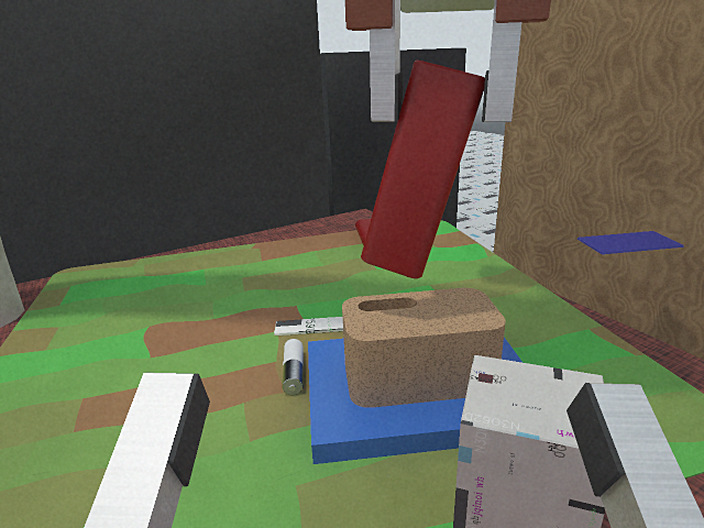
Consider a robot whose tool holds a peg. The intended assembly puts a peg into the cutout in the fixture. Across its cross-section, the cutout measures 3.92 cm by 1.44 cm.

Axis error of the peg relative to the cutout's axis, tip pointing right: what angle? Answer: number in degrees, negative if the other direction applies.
-16

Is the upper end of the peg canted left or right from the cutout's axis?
Right

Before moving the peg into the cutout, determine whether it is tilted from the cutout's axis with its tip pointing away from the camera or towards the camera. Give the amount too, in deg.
3 degrees towards

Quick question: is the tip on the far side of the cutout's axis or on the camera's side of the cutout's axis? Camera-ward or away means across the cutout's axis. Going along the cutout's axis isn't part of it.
Camera's side

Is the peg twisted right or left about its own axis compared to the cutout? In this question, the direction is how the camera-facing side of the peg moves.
Left

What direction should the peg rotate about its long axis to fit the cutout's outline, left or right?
Right
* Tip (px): (390,267)
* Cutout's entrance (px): (387,304)
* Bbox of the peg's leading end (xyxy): [362, 257, 419, 278]
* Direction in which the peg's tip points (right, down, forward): [-0.24, 0.90, 0.37]
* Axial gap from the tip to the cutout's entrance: 32.6 mm
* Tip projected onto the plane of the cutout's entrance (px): (391,314)
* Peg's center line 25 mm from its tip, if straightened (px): (390,228)
